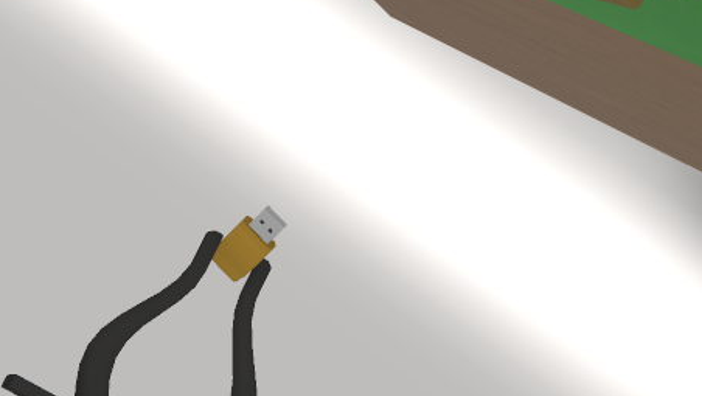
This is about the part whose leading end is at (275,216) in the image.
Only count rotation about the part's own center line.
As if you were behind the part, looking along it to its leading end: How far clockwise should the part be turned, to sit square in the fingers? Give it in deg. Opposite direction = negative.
22
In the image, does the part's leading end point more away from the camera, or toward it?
Toward
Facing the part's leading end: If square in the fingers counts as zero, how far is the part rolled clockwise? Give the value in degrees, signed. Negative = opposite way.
22
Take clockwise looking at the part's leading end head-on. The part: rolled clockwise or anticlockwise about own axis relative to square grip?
Clockwise
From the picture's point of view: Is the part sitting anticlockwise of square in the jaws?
No
